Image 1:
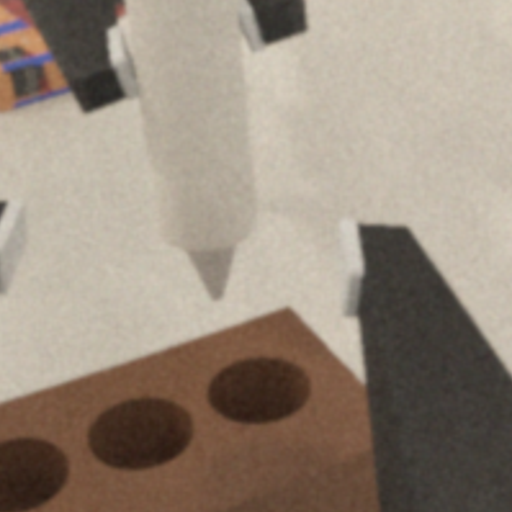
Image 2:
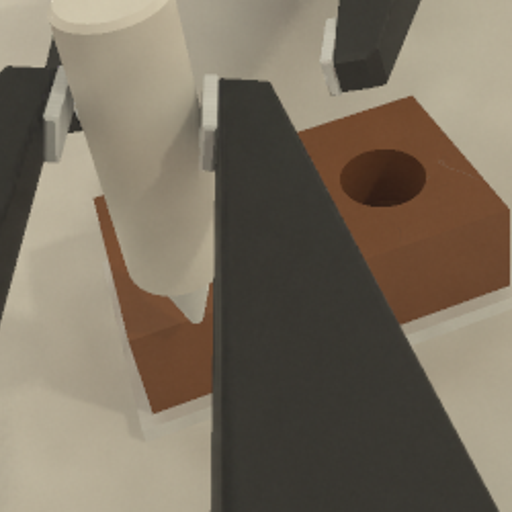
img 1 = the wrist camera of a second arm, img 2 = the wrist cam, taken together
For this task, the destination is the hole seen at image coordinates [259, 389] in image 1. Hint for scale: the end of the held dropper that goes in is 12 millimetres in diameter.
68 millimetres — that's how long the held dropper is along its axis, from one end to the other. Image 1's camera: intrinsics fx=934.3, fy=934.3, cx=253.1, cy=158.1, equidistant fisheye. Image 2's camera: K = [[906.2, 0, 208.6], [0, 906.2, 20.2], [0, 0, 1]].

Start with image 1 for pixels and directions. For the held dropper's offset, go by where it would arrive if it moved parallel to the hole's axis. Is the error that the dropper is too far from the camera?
Yes
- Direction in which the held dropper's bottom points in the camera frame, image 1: [0.08, 0.89, 0.44]
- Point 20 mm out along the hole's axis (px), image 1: (249, 293)
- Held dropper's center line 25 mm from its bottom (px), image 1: (202, 179)
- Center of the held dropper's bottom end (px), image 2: (196, 318)
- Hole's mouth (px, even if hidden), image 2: (185, 243)
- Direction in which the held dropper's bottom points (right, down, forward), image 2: [0.18, 0.84, 0.51]
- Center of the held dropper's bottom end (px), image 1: (217, 297)
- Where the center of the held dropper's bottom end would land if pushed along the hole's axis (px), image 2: (201, 334)
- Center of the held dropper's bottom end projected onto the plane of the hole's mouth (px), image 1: (219, 316)
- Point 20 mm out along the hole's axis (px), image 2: (165, 168)
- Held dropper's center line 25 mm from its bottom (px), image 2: (168, 215)
